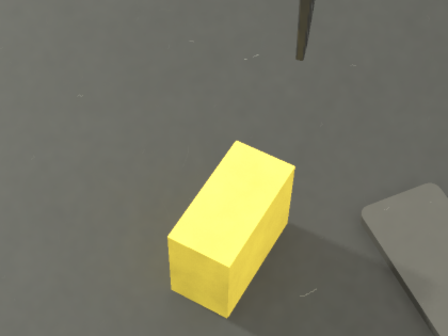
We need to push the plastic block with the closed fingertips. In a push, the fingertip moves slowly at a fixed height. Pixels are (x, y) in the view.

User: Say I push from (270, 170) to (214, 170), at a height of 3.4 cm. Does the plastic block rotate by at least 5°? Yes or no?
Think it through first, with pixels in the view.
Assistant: In the view, it goes mostly left.
The center of mass is at (231, 229).
The push's line passes above the center of mass.
Pushing left, above the center of mass, turns it counterclockwise.
Answer: Yes
